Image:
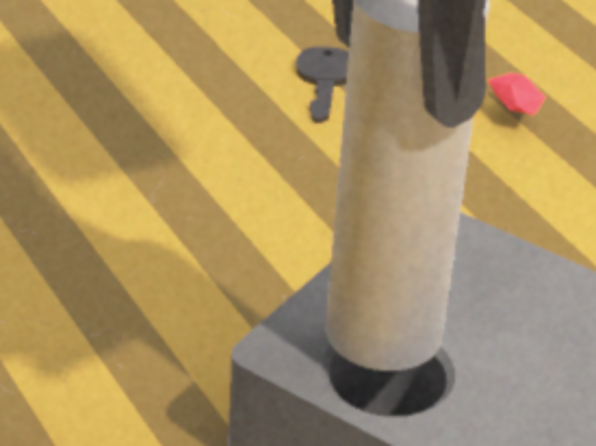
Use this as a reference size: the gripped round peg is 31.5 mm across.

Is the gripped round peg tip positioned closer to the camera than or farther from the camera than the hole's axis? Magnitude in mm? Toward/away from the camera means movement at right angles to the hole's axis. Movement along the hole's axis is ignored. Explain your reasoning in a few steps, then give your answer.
Tip at [383, 330], hole at [388, 370]
Gap along the axis ≈ 8.2 mm
Pushed straight in, it lands at [381, 353]
Its miss has a component of 16.0 px farther from the camera
Scale that way ≈ 2.5 px/mm
Offset = 16.0 / 2.5 = 6.4 mm
Answer: Farther, 6.4 mm
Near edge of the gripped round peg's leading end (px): [379, 369]
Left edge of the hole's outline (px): [329, 363]
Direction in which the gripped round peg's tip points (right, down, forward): [-0.05, 0.81, 0.59]
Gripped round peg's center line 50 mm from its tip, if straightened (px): [399, 179]
